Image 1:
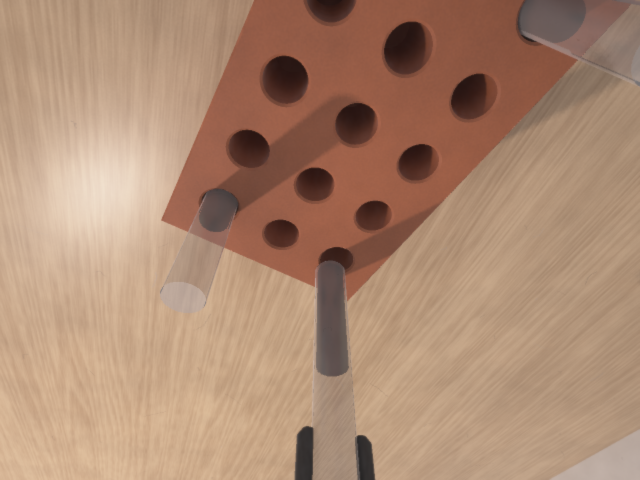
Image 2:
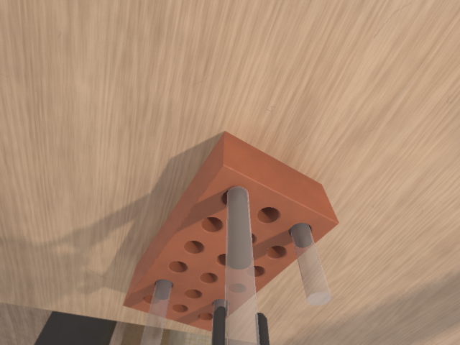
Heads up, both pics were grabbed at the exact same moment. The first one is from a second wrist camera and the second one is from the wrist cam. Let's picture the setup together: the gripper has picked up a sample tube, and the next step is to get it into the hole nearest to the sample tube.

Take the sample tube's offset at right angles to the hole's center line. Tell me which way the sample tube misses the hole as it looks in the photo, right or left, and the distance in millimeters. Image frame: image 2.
Right, 3.2 millimeters
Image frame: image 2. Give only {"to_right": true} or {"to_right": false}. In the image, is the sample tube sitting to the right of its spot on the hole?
{"to_right": true}
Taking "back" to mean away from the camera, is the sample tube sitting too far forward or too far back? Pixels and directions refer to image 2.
too far forward
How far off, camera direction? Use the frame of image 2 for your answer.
5.7 mm too close to the camera.
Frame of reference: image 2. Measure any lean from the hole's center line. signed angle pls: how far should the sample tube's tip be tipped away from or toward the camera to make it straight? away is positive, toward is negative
+1.6°
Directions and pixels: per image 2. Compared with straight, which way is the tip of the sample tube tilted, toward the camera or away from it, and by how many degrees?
Toward the camera, 1.6°
